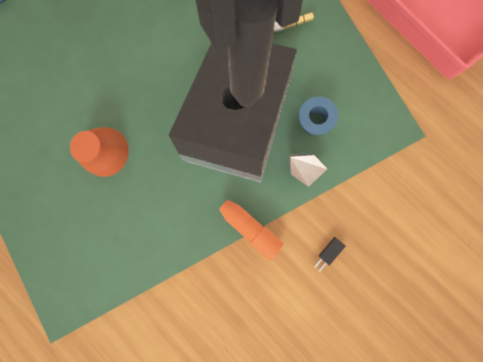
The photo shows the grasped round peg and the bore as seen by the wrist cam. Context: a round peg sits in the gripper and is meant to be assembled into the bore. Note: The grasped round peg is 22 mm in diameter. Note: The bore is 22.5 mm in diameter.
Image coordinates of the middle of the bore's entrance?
[235, 97]
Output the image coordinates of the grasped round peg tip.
[246, 99]
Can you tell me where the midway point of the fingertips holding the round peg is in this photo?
[249, 22]
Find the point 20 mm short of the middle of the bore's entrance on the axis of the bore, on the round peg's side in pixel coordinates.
[234, 77]
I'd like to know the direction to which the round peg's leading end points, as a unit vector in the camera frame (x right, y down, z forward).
[-0.04, 0.28, 0.96]
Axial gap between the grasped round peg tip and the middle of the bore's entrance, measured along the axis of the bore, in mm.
17 mm
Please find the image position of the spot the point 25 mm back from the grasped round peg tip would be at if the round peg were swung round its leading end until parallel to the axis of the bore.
[246, 72]
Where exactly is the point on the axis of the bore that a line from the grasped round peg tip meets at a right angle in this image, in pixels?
[234, 80]
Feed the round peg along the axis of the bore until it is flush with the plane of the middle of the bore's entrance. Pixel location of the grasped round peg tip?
[246, 114]
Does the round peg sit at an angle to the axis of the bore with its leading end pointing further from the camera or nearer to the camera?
further
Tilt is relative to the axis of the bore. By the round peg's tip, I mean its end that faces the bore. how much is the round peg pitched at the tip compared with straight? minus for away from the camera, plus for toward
-4°
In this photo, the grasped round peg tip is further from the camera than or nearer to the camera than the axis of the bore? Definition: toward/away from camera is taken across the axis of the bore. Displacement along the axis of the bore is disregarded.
nearer
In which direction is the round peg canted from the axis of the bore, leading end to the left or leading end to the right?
left
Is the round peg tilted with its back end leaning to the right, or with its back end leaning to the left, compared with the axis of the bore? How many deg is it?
right, 2°
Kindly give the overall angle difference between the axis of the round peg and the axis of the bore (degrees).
4°
